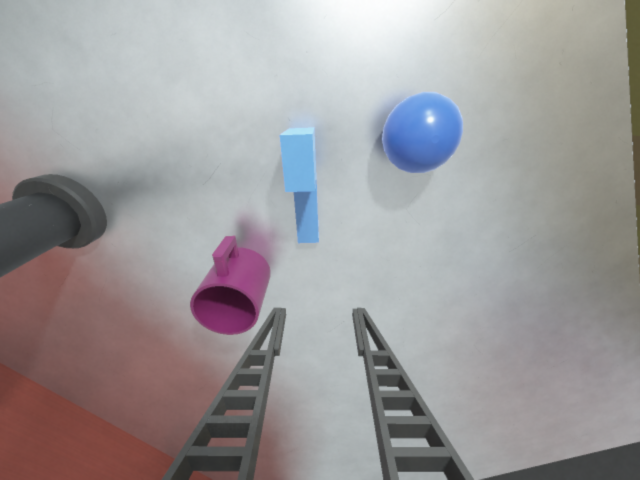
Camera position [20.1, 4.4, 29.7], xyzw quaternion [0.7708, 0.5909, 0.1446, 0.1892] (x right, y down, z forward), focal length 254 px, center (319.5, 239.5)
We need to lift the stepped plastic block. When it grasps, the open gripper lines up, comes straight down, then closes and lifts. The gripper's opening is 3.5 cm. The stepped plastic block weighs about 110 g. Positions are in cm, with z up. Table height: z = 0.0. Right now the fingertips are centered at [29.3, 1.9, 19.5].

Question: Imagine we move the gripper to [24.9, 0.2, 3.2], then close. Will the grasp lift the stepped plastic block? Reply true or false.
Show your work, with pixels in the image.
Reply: Open fingertips: [275, 170] and [309, 171]
Their height above the table: 3.2 cm
Way in: a finger hits the stepped plastic block at [310, 184].
Answer: false

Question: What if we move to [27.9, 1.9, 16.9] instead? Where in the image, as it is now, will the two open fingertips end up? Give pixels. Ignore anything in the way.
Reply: [283, 262] and [342, 263]

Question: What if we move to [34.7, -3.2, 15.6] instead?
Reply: [253, 339] and [298, 339]
